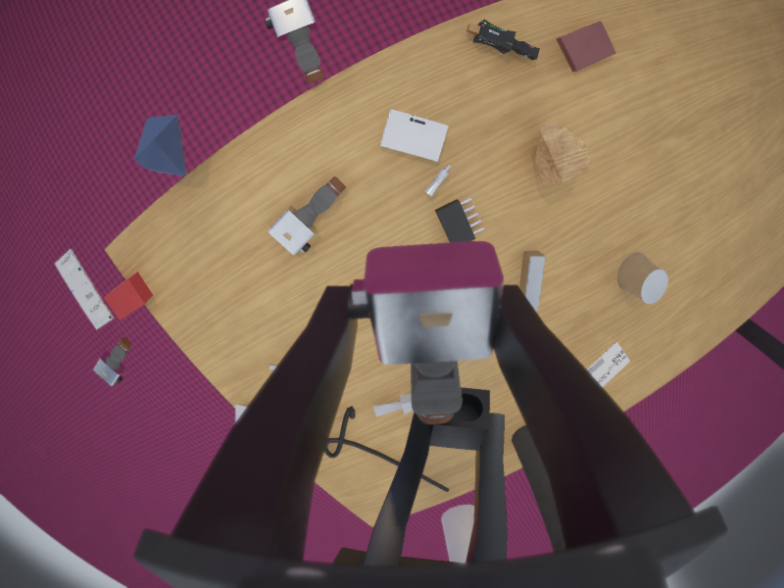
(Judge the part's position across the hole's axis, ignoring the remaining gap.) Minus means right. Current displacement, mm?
10 mm

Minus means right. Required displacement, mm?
-10 mm

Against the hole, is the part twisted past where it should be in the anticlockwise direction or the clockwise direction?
anticlockwise

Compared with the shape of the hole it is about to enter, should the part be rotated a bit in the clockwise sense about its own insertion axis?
Yes

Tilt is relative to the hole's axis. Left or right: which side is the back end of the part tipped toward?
Left

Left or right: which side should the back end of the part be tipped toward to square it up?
Right

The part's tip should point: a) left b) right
a

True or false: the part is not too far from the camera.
True

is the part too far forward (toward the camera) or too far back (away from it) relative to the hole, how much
too far forward, 6 mm
